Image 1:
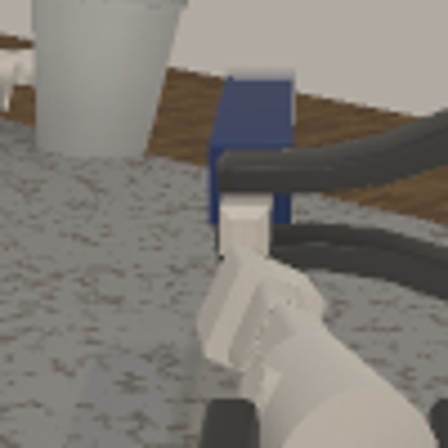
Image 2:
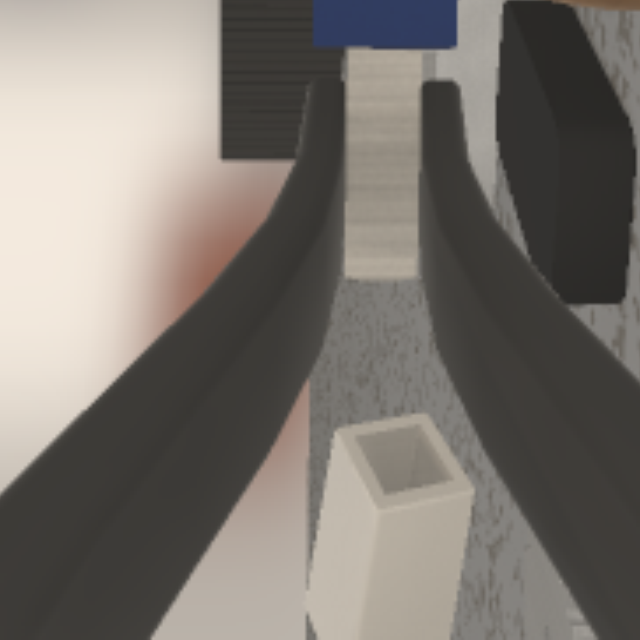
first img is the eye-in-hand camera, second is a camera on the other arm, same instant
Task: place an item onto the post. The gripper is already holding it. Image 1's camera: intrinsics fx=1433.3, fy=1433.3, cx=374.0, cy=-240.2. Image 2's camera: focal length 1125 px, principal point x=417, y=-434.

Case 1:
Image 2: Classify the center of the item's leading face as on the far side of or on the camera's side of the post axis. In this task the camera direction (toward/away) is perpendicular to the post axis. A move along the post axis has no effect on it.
Camera's side
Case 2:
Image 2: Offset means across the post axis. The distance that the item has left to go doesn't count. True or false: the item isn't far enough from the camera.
True
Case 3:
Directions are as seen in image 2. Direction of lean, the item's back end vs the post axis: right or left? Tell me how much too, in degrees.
Left, 9°
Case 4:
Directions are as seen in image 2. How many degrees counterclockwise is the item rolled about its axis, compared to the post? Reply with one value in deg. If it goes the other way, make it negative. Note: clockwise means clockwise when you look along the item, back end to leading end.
-25
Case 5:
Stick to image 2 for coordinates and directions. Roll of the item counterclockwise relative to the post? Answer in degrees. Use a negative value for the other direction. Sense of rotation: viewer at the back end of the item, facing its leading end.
-25
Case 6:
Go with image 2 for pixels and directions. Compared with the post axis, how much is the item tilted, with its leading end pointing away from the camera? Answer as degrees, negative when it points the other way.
+7
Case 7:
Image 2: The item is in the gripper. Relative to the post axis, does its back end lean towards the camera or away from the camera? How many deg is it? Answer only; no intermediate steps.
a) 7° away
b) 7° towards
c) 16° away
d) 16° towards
b
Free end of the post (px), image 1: x=244, y=234
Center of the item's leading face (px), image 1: x=251, y=300
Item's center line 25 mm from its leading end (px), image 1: x=269, y=335
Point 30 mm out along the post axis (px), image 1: x=236, y=298
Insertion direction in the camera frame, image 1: [-0.05, 0.02, 1.00]
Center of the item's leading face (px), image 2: x=403, y=457
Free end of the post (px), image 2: x=381, y=266
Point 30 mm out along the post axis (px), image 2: x=376, y=504
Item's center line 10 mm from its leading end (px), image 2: x=388, y=545
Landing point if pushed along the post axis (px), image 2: x=407, y=278
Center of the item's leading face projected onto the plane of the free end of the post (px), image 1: x=256, y=252
